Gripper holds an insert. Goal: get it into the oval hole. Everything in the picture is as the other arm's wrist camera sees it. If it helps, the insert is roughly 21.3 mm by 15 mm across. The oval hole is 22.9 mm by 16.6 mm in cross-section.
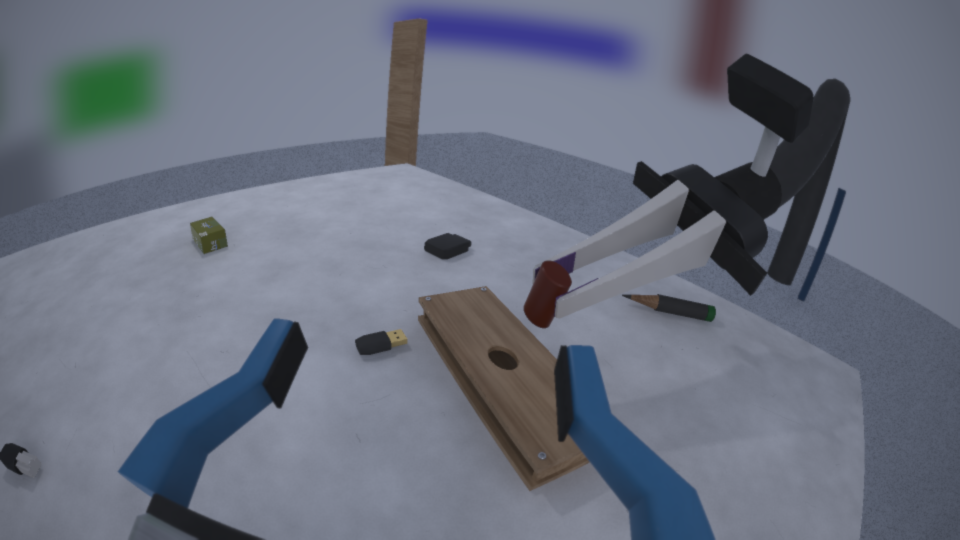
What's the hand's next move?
Tilt the insert's tail end 10° left and 12° away from the camera, pivoting on its tip. Shift the insert 14.3 mm left and 12.0 mm toward the camera. Then guide it straight in.

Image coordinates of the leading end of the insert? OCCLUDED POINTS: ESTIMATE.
(536, 315)

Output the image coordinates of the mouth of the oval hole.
(503, 356)

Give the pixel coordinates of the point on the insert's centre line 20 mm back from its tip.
(548, 291)

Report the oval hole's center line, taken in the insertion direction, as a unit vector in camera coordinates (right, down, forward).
[-0.11, 0.88, 0.46]

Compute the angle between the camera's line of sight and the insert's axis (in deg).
47

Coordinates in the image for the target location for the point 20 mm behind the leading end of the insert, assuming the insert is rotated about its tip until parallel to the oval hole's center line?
(542, 286)

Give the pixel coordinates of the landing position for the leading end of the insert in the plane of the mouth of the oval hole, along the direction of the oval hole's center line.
(529, 349)
